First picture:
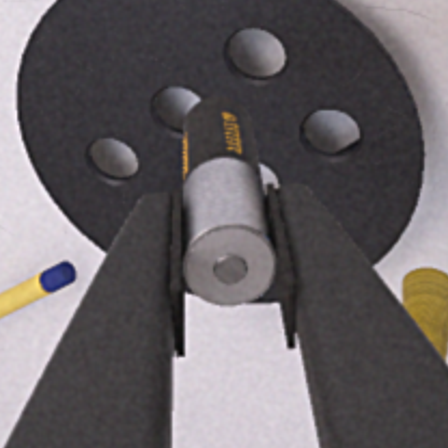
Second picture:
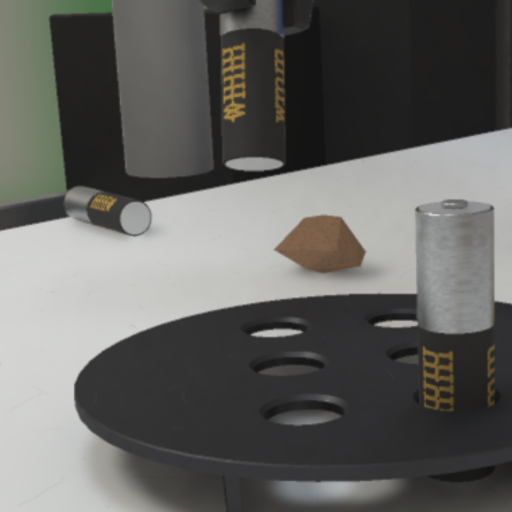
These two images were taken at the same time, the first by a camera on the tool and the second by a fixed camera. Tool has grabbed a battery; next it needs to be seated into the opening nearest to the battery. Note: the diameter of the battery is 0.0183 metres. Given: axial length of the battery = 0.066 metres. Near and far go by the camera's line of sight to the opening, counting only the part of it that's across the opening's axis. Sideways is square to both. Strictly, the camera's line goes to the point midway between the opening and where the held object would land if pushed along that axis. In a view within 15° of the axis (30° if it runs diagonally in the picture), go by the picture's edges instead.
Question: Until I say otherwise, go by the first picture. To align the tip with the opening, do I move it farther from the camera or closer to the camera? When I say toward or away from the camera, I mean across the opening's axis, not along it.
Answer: farther
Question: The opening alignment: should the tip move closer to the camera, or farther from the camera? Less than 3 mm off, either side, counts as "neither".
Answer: farther
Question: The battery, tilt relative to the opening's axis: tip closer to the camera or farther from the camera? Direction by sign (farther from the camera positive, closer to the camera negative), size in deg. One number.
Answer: +17
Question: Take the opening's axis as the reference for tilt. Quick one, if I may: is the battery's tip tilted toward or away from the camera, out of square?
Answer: Away
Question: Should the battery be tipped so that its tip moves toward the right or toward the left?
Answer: Its tip should move toward the right.
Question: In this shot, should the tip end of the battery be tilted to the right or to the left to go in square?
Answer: It should be tilted to the right.
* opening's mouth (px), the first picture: [255, 56]
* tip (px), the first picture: [217, 127]
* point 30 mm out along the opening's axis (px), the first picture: [232, 108]
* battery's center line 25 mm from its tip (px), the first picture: [221, 170]
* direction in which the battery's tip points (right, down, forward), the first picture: [-0.07, -0.32, 0.95]
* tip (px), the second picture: [254, 164]
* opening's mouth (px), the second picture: [276, 326]
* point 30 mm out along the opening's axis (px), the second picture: [271, 227]
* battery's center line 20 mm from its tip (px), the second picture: [253, 96]
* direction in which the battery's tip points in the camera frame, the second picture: [0.02, 1.00, -0.09]
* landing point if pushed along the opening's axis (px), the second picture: [263, 323]
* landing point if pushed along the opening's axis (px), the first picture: [256, 41]
